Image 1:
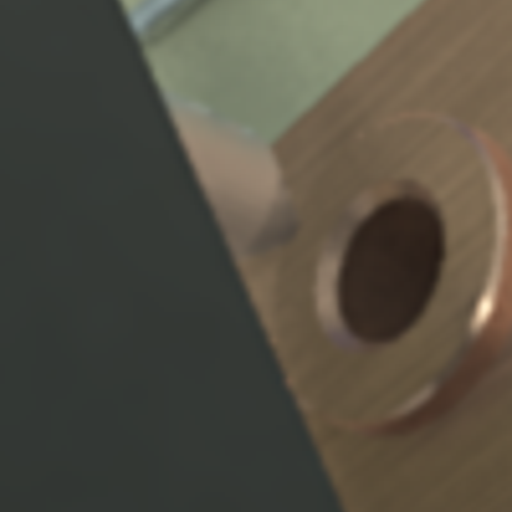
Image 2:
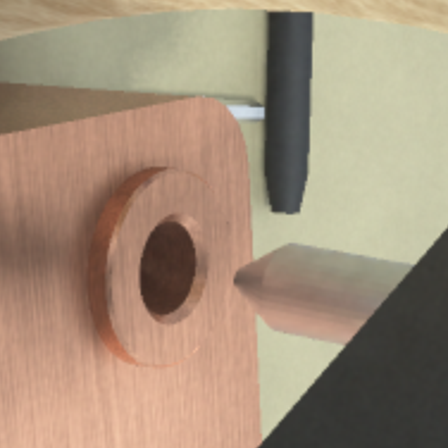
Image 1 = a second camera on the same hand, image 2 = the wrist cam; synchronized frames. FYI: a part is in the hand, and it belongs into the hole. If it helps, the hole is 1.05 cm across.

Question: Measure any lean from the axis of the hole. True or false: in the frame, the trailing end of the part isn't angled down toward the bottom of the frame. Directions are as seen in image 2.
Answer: False
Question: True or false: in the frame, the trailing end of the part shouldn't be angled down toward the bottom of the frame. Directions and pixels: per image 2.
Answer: True
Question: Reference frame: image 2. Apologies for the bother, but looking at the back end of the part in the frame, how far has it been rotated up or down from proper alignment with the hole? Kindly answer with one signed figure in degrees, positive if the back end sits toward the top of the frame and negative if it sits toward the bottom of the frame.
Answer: -3.2°
